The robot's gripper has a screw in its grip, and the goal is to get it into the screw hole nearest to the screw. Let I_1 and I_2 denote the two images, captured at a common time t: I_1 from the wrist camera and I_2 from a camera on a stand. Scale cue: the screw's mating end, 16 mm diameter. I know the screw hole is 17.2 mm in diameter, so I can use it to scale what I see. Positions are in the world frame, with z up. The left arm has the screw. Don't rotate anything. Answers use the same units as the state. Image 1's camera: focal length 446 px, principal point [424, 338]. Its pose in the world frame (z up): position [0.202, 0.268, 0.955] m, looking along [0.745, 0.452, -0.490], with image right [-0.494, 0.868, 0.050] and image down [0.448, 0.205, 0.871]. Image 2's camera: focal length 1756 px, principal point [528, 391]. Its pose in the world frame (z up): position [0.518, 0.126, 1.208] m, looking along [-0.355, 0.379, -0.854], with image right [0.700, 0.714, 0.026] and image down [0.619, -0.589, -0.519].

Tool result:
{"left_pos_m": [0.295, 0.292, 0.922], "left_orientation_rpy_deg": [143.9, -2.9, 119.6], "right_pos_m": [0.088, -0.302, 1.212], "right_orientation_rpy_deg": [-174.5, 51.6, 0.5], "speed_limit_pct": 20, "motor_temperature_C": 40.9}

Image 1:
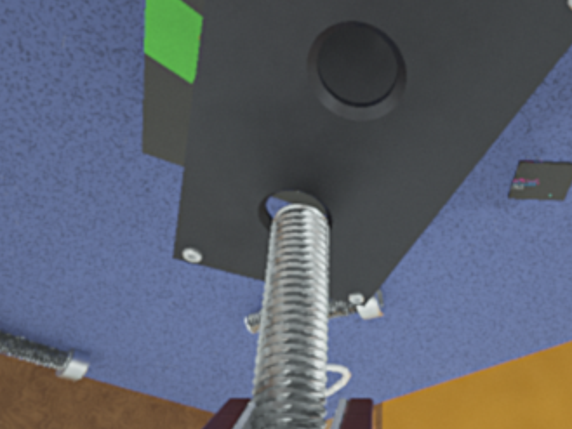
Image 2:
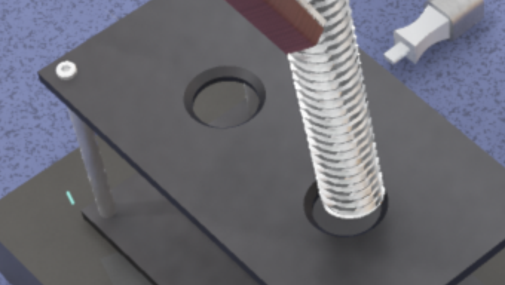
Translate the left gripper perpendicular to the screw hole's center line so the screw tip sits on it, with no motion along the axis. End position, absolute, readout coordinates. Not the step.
[0.294, 0.290, 0.922]
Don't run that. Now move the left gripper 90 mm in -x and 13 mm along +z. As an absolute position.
[0.205, 0.292, 0.935]
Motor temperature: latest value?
40.9 C
